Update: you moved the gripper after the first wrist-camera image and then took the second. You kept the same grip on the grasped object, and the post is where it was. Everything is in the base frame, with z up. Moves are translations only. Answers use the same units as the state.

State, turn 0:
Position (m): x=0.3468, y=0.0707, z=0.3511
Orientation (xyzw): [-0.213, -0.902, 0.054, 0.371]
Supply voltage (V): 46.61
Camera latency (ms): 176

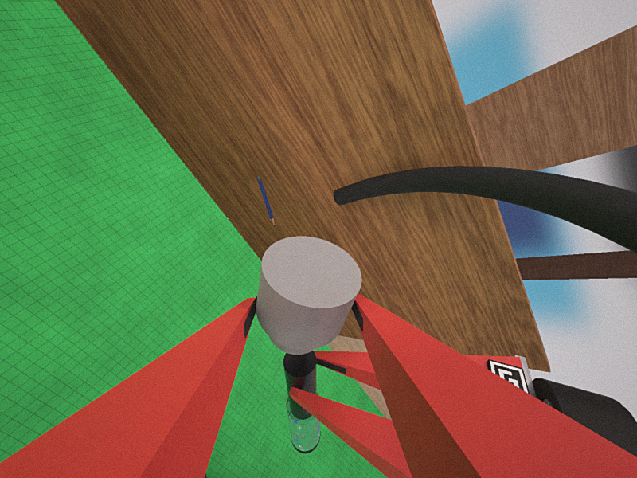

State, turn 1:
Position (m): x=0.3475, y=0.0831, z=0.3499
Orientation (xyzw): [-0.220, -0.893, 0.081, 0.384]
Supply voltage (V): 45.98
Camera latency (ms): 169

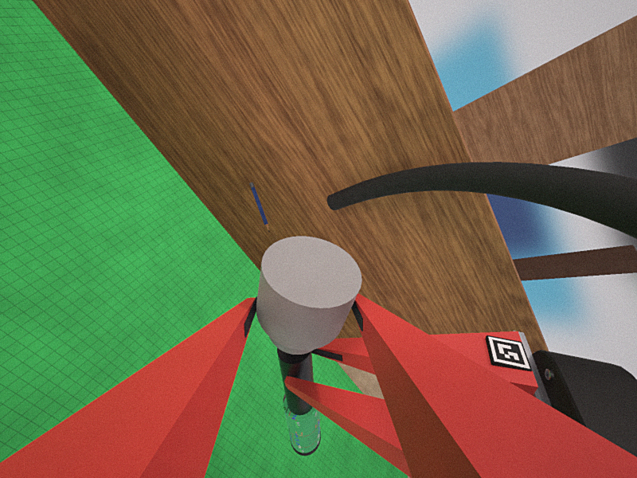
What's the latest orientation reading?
[-0.220, -0.893, 0.081, 0.384]

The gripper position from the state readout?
x=0.3475, y=0.0831, z=0.3499
